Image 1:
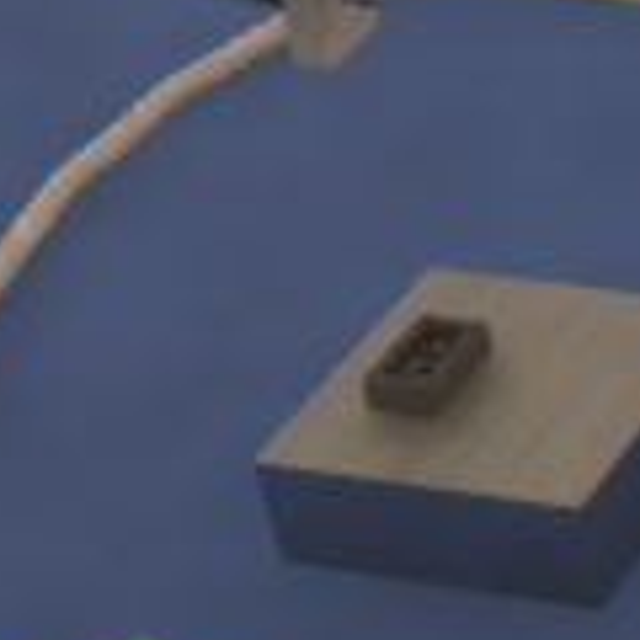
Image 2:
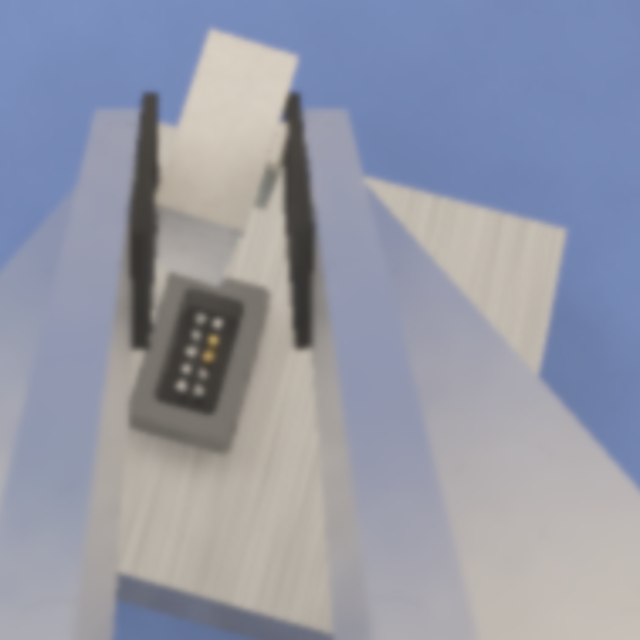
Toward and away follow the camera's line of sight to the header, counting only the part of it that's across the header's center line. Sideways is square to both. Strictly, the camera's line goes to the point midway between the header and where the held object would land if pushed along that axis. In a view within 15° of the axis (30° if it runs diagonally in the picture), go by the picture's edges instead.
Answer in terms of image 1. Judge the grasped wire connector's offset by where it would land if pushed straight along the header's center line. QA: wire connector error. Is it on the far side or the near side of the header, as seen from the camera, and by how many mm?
Near side, 4.3 mm

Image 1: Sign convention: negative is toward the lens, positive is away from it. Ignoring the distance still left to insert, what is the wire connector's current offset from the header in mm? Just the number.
-4.3

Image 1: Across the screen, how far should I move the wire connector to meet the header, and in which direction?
1.4 mm to the right

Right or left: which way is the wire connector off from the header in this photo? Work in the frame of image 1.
It's off to the left.

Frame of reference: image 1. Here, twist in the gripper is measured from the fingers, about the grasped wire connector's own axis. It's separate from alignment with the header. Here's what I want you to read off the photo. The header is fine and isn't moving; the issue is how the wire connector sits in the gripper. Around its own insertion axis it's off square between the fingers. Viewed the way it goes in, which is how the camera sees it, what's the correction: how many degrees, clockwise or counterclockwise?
17 degrees counterclockwise

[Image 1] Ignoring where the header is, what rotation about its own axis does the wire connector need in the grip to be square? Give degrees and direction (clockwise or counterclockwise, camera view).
17° counterclockwise
